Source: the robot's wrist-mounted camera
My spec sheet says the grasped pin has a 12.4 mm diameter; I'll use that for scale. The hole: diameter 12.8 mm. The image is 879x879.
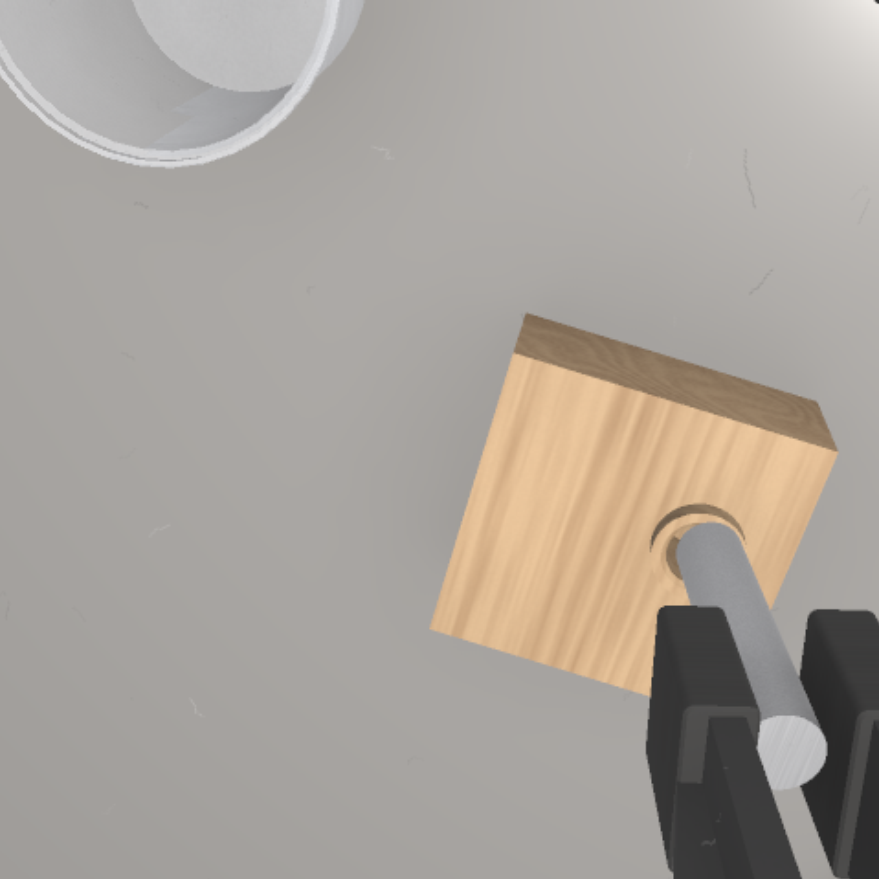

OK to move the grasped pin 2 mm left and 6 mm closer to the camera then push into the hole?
Not yet. That move goes the wrong way. Swing the grasped pin's back end 6 deg left, pivoting on its leading end. Shift the grasped pin 2 mm left and 6 mm farther from the camera. Then push it straight in.
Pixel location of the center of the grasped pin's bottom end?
[709, 552]
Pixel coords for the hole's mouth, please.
[698, 557]
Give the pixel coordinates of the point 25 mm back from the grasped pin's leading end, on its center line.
[731, 613]
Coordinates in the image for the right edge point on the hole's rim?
[731, 553]
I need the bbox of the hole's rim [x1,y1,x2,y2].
[666, 527, 731, 586]
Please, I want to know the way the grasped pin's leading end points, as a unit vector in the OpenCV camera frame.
[0.02, -0.40, 0.92]
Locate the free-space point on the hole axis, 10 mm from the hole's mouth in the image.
[701, 579]
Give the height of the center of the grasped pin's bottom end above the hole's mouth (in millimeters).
11
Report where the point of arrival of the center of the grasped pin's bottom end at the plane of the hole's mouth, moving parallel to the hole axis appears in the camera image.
[706, 528]
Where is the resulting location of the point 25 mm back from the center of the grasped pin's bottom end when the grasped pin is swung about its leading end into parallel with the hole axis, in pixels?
[716, 612]
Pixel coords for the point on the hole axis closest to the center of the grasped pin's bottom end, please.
[701, 582]
